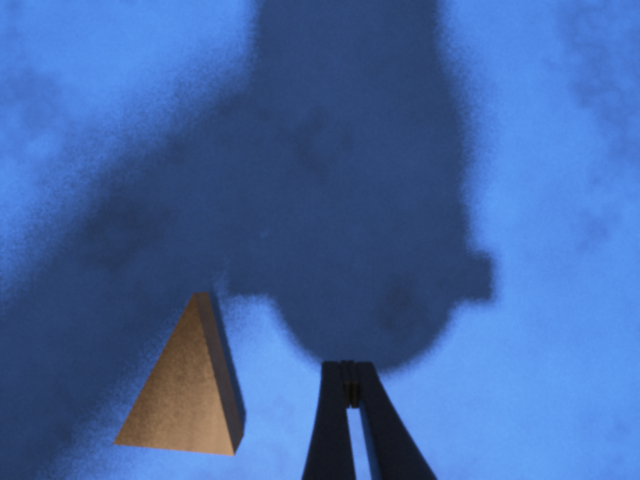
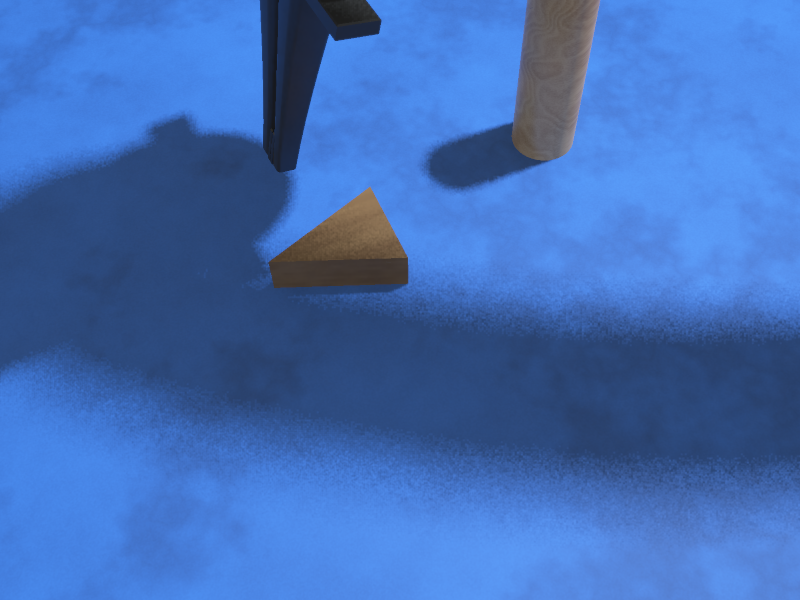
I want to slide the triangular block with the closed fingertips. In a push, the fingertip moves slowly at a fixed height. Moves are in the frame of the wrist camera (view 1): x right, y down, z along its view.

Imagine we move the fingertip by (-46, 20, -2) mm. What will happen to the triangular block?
It slides, and turns clockwise by about 40° (seen from above).

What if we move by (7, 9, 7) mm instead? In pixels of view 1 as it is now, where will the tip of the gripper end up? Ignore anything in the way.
(366, 391)

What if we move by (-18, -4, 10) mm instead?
(293, 351)
